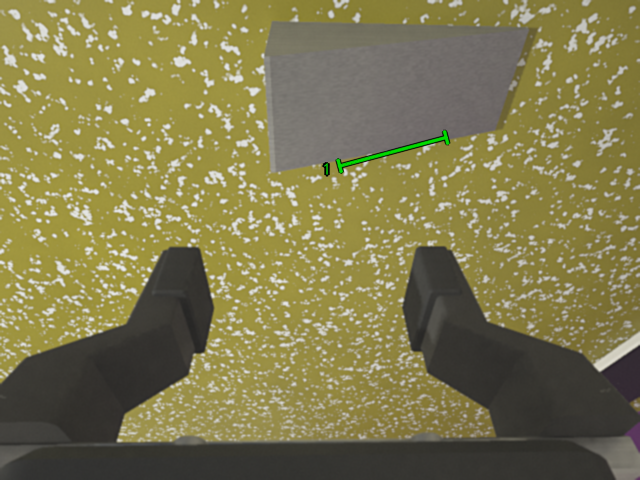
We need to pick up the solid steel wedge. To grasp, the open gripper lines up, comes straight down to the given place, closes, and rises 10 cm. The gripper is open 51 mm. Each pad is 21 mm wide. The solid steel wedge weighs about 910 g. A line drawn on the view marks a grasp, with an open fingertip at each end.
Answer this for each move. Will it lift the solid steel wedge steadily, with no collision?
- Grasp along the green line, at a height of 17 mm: No
